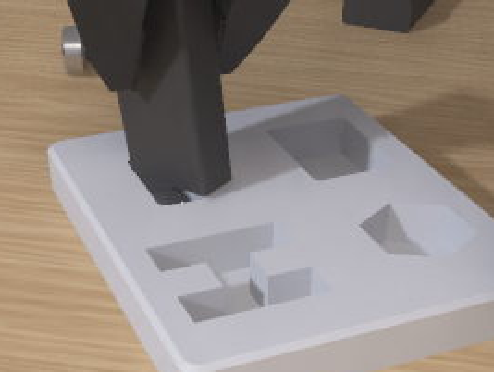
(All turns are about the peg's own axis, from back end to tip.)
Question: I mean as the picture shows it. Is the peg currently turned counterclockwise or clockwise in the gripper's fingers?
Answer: counterclockwise
